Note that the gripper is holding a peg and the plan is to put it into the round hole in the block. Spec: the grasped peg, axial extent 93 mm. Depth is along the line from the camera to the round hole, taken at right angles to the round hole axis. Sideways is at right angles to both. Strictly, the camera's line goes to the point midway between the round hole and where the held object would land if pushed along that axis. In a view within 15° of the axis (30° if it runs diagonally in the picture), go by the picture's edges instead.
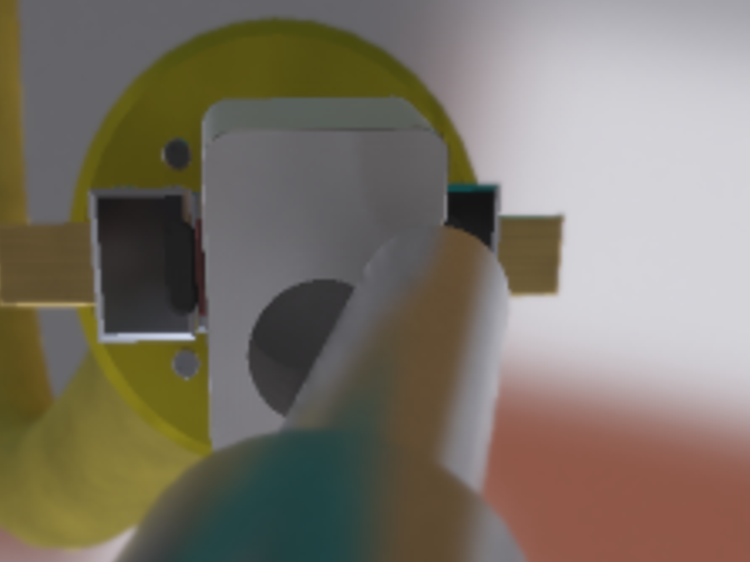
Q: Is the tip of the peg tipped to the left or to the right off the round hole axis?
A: right
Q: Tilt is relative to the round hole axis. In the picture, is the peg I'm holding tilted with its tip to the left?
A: No
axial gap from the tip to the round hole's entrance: 3.9 mm
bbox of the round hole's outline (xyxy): [248, 279, 392, 425]
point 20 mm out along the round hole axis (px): (337, 423)
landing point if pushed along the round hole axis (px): (428, 291)
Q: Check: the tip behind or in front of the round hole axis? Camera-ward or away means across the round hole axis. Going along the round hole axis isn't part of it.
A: in front
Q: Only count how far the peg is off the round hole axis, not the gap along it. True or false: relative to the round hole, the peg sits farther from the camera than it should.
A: False
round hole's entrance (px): (320, 355)
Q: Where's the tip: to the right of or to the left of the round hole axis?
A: right
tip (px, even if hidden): (433, 301)
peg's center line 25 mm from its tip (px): (407, 382)
